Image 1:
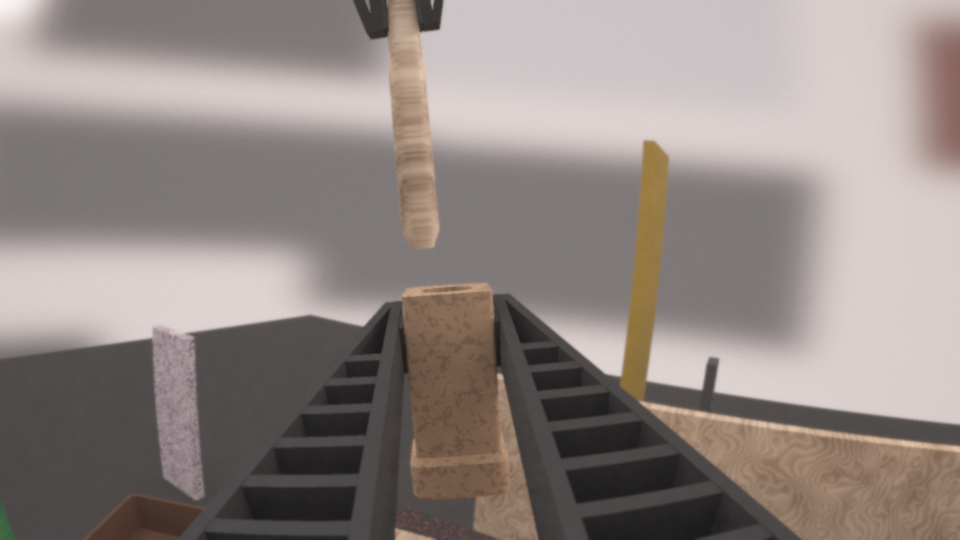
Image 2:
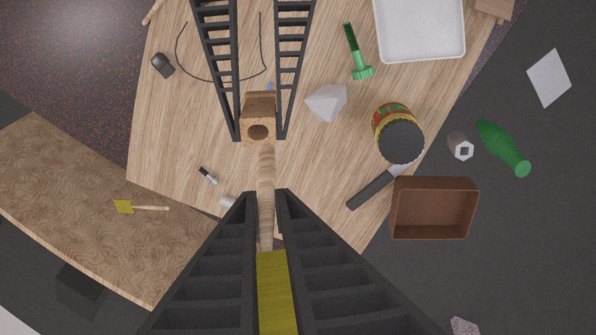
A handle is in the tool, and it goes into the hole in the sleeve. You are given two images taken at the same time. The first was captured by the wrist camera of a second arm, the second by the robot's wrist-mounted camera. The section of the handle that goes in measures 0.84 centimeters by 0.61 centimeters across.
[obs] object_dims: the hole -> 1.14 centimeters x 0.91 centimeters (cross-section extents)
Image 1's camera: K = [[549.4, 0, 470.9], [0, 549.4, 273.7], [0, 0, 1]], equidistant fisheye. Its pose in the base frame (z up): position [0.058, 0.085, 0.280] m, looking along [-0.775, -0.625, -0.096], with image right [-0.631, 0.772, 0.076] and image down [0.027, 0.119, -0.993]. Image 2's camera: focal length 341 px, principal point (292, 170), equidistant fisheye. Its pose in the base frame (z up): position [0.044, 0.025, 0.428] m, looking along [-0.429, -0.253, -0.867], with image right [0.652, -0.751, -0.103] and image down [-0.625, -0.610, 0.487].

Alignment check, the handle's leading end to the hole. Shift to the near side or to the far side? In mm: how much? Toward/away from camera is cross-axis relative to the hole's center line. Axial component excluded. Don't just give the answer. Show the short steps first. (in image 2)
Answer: Image 2: leading end at (266, 146), hole at (258, 132)
Image 1: leading end at (422, 248), hole at (446, 289)
Let g be the gap along the axis, d the offset away from image 2's camera, and s the offset to the right in image 2
s ≈ 5.4 mm
In image 2 it looks 6.3 mm out along the axis: 0.4 g + 0.91 d - 0.03 s = 6.3
In image 1 it looks 9.7 mm out along the axis: 0.99 g + 0.11 d + 0.02 s = 9.7
Solving: g = 9.4 mm, d = 3.0 mm
Answer: Near side, 3.0 mm

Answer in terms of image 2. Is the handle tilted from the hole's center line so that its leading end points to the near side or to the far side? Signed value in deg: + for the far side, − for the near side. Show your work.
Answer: Leading end at (266, 146)
50 mm back along its center line: (266, 199)
If it were straight, that would be at (263, 203)
The difference has a component of 3.5 px to the near side
At about 2.13 px/mm, that's 3.5 / 2.13 = 1.6 mm
Its back end leans asin(1.6 / 50) = 2° that way, so its leading end points to the far side
Answer: 2

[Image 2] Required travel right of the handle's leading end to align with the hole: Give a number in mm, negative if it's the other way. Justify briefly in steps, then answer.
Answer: Leading end at (266, 146), hole at (258, 132)
Gap along the axis ≈ 9.3 mm
Pushed straight in, it lands at (267, 138)
Its miss has a component of 10.1 px right
Scale that way ≈ 1.88 px/mm
Offset = 10.1 / 1.88 = 5.4 mm
Answer: -5.4

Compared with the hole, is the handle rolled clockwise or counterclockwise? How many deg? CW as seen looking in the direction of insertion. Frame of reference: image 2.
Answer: Counterclockwise, 9 degrees

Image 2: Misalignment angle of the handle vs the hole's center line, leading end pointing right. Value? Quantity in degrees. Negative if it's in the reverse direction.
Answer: -1
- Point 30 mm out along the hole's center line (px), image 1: (437, 153)
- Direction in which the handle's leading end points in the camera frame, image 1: [0.09, 0.99, 0.12]
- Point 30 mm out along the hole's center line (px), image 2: (254, 158)
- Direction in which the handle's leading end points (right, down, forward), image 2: [-0.06, -0.47, 0.88]
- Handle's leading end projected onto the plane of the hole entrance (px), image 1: (425, 288)

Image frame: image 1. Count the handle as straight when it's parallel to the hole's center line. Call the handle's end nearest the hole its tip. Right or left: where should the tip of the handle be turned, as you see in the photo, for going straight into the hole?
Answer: left

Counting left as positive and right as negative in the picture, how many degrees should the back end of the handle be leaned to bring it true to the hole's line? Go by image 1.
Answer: -2°
